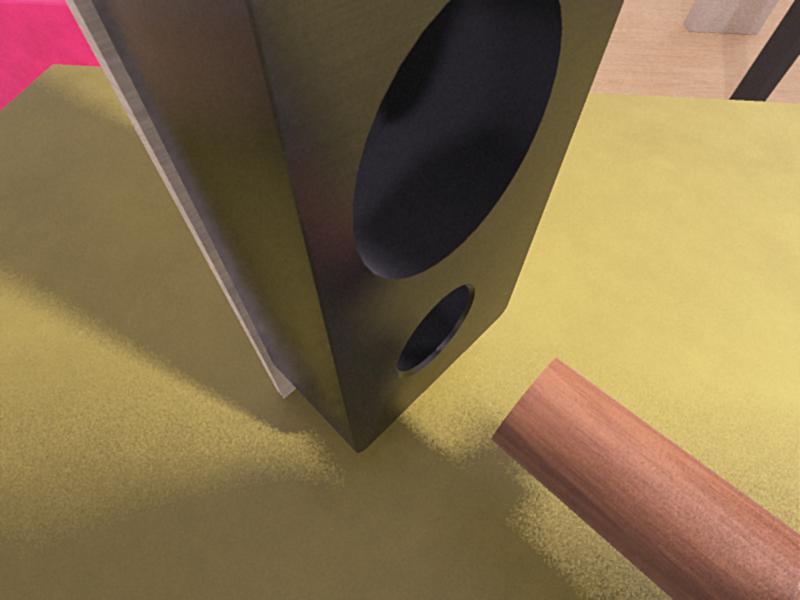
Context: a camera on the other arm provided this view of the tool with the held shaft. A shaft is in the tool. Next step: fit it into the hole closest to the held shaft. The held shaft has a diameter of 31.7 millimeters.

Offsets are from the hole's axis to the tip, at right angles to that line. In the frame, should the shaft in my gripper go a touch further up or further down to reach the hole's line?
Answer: down
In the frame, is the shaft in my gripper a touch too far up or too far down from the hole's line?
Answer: up
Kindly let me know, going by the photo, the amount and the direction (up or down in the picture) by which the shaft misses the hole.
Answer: Up, 0.8 mm
